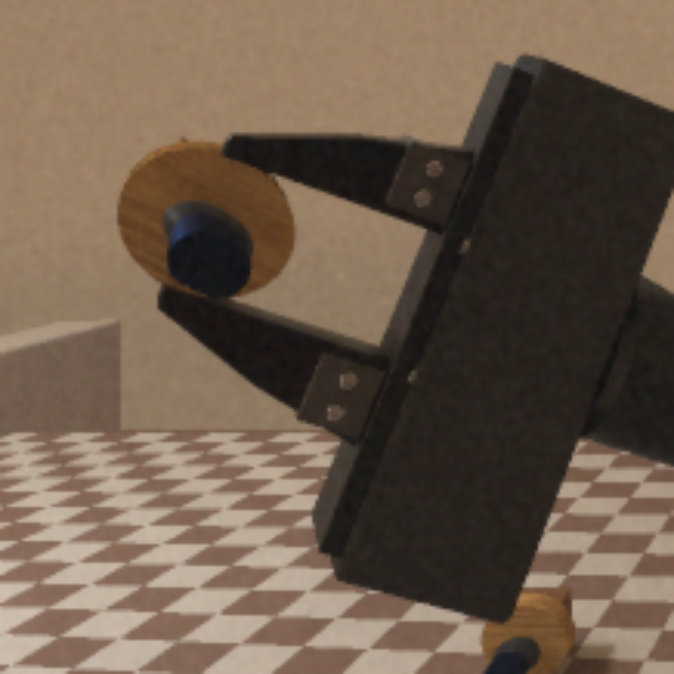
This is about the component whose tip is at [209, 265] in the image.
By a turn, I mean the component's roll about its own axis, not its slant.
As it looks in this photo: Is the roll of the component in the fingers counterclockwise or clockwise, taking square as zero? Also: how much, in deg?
7.8° clockwise

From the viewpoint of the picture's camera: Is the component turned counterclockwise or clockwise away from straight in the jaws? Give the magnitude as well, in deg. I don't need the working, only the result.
7.8° clockwise

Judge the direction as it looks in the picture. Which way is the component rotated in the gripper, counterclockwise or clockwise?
Clockwise

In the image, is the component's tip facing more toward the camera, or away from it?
Toward
